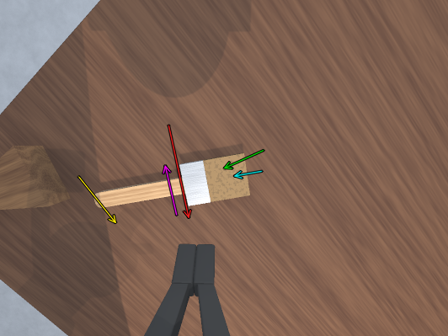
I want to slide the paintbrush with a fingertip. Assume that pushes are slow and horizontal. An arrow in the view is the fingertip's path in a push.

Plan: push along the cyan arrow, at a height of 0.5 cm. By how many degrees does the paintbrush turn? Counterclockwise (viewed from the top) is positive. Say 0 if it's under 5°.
0
